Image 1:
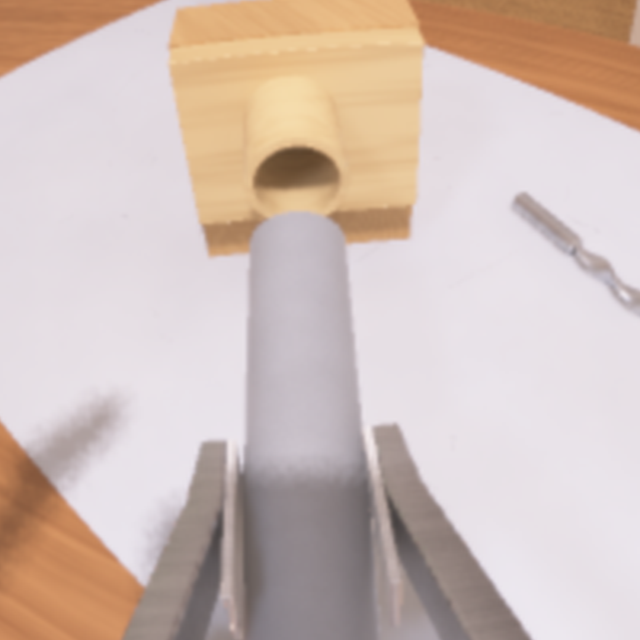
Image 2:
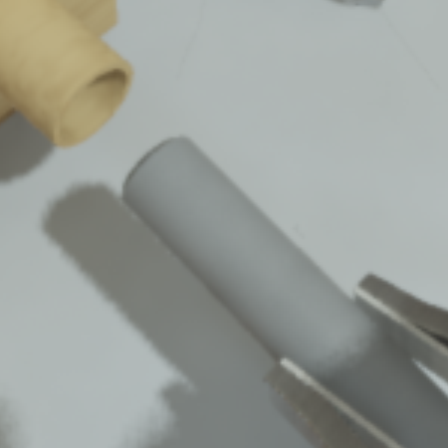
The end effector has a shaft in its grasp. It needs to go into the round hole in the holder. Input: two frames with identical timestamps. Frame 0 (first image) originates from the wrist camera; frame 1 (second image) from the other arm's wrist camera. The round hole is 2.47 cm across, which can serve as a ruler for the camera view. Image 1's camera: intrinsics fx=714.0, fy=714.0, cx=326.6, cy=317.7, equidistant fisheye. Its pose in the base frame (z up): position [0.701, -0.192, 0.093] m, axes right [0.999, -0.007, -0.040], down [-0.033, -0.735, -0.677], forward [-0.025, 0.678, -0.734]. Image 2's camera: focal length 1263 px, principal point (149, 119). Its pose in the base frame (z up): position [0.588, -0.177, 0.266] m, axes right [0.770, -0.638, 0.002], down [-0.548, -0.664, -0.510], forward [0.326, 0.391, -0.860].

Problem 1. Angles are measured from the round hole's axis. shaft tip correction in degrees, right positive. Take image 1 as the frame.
-3
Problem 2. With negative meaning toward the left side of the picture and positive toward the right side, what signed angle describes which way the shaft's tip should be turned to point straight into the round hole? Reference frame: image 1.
-3°
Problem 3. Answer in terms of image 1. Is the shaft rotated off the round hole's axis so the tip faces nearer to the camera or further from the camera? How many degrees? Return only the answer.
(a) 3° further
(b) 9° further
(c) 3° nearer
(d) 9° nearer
c
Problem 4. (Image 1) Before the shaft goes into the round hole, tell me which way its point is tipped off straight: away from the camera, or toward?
Toward
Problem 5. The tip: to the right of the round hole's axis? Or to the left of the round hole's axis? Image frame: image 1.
Left
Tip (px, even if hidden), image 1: (297, 241)
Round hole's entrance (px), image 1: (297, 182)
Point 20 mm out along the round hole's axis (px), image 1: (301, 228)
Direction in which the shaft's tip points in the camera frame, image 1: [-0.05, -0.77, 0.64]
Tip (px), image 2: (151, 165)
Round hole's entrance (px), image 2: (94, 105)
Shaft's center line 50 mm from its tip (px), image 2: (284, 301)
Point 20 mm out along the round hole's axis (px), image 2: (145, 151)
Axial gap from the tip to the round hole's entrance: 23 mm
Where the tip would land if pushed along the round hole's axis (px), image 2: (90, 111)
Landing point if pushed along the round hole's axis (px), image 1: (292, 187)
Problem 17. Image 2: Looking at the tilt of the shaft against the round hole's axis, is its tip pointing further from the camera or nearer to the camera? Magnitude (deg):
Nearer, 2°
